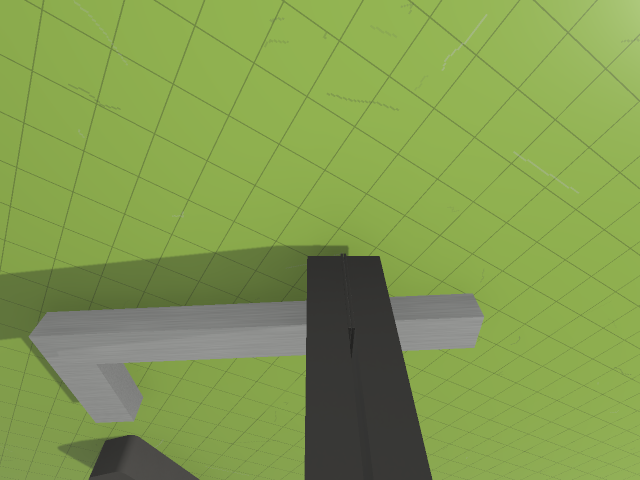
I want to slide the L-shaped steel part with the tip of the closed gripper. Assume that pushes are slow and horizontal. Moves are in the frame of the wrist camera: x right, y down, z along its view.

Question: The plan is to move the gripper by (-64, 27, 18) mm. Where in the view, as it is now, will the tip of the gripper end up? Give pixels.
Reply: (167, 347)

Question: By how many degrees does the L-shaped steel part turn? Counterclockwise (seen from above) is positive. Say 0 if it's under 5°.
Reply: 0

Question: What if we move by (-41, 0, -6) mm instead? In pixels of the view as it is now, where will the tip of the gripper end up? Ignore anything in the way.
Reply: (210, 281)

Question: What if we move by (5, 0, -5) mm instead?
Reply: (357, 282)

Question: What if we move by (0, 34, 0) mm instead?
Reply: (341, 384)
